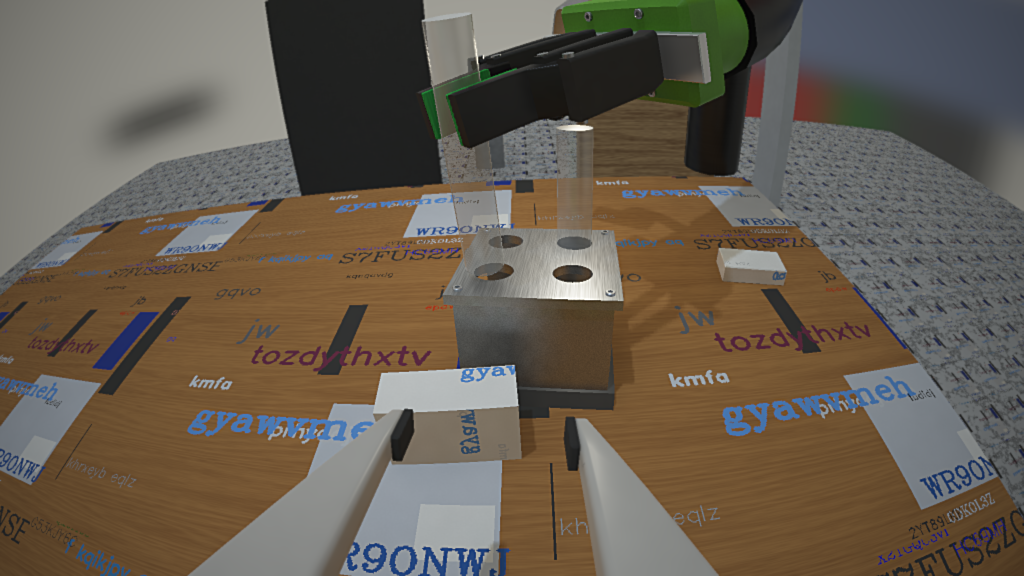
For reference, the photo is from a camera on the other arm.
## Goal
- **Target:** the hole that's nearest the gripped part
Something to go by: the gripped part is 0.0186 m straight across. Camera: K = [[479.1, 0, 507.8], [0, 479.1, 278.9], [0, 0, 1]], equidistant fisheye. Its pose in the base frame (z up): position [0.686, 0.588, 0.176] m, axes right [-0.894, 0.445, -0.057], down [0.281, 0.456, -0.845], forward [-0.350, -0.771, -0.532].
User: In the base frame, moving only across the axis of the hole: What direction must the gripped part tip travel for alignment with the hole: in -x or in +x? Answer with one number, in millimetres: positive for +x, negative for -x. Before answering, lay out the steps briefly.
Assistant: Move right ≈ 4.1 mm, along [-0.92, 0.38, -0.02]
Move away from the camera ≈ 2.7 mm, along [-0.38, -0.92, -0.09]
x: 4.1 × -0.92 + 2.7 × -0.38 = -4.8 mm
So: -4.8
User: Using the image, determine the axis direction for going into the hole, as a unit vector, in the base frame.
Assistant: [0.05, 0.08, -1.00]
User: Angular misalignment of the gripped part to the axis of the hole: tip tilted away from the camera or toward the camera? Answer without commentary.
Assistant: Away
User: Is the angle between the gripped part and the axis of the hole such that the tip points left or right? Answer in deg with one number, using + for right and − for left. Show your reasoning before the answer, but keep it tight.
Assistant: Tip at (485, 265)
50 mm back along its center line: (469, 169)
If it were straight, that would be at (478, 161)
The difference has a component of 8.4 px left
At about 2.35 px/mm, that's 8.4 / 2.35 = 3.6 mm
Its tail end leans asin(3.6 / 50) = 4° that way, so its tip points right
So: 4
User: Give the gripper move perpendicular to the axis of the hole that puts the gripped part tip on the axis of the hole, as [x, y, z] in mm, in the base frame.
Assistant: [-4.8, -0.9, -0.3]
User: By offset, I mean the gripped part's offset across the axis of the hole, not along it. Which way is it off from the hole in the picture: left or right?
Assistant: Left
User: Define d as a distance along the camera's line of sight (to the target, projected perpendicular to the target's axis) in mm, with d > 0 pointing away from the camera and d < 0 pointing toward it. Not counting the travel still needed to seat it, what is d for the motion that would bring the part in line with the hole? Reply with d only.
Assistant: 2.7
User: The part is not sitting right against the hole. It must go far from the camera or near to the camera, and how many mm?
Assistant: Far from the camera, by 2.7 mm.
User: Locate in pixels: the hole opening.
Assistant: (493, 271)
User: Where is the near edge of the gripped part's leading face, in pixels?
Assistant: (485, 276)
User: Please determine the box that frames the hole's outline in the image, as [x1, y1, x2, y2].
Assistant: [474, 262, 513, 280]
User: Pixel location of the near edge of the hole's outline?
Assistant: (494, 280)
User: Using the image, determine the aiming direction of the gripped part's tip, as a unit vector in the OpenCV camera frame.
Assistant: [0.10, 0.79, 0.61]
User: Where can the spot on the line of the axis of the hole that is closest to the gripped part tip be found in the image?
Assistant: (493, 262)
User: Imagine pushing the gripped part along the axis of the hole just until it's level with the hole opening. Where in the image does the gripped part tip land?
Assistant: (485, 274)
